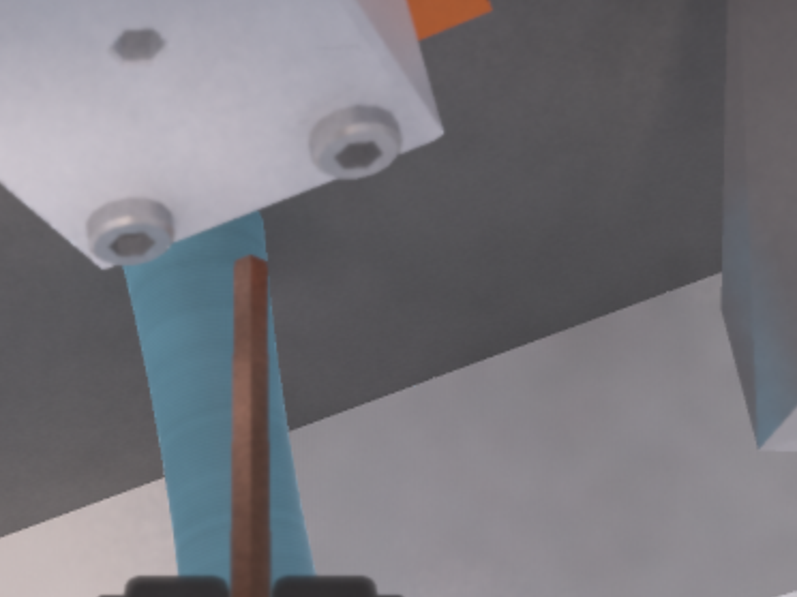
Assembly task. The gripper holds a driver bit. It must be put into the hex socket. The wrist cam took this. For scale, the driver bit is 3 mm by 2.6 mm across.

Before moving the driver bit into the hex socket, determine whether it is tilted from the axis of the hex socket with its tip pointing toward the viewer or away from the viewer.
Away

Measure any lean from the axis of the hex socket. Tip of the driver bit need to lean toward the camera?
Yes

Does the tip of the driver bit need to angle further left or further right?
Further left

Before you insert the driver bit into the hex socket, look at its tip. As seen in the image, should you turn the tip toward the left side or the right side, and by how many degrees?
The left side, 7 degrees

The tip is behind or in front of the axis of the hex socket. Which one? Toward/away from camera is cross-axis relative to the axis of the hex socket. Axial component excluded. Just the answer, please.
Behind

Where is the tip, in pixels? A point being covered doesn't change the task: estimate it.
(250, 266)

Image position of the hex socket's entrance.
(139, 48)

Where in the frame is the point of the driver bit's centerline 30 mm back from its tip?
(250, 579)

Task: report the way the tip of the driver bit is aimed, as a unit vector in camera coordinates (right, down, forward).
[0.00, -0.64, 0.77]

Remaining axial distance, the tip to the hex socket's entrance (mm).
2.6 mm

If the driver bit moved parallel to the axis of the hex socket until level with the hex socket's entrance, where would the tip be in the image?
(245, 239)
